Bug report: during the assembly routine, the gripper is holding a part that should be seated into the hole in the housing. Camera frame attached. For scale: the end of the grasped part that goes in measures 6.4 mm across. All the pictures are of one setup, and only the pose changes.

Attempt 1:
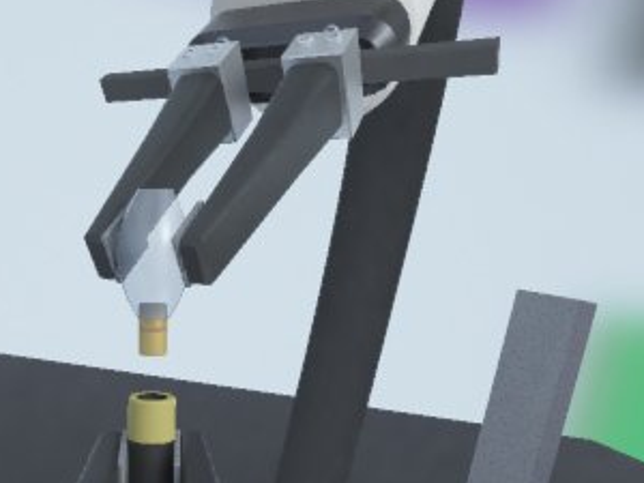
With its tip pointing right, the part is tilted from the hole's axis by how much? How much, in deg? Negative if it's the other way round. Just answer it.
0
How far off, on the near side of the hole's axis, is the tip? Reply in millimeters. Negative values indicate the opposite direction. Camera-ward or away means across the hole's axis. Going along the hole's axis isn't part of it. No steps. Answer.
0.0
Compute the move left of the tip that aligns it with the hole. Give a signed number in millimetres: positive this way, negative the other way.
0.0
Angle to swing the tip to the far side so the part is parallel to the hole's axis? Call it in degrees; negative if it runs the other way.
0
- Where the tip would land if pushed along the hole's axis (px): [152, 396]
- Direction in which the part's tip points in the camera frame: [-0.02, 0.99, 0.14]

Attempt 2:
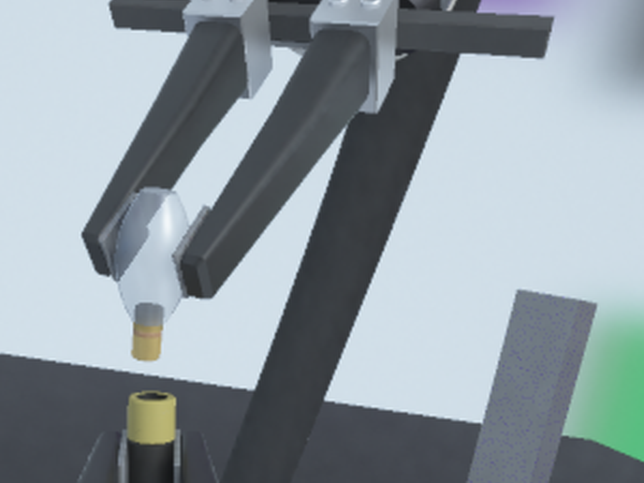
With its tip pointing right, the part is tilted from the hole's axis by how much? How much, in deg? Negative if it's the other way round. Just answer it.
-4
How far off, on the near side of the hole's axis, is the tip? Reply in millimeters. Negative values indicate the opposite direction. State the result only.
2.5
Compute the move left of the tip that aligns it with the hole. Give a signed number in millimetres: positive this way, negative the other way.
-1.6
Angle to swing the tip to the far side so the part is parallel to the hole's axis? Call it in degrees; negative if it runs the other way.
-12
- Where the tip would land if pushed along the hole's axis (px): [145, 399]
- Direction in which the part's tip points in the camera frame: [-0.09, 0.94, 0.34]

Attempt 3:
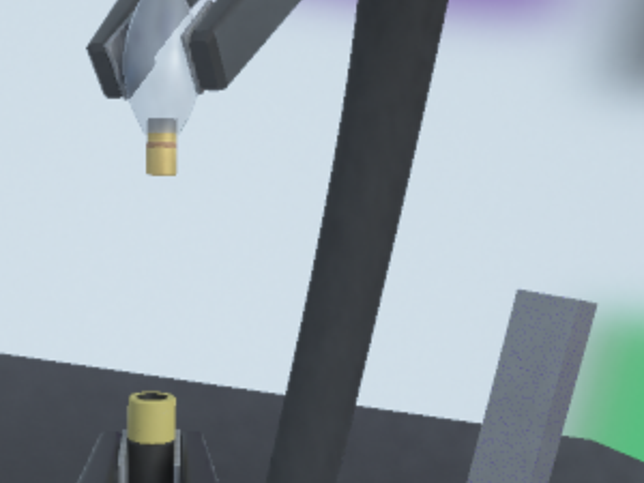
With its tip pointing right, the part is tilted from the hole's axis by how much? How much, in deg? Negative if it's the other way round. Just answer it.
0
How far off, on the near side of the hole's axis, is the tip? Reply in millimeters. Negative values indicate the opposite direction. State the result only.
3.2
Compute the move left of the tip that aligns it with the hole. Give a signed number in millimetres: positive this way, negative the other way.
1.3
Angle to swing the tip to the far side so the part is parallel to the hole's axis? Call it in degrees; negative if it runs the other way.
-2
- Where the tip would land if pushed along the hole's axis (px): [157, 400]
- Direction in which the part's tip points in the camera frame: [-0.02, 0.98, 0.17]
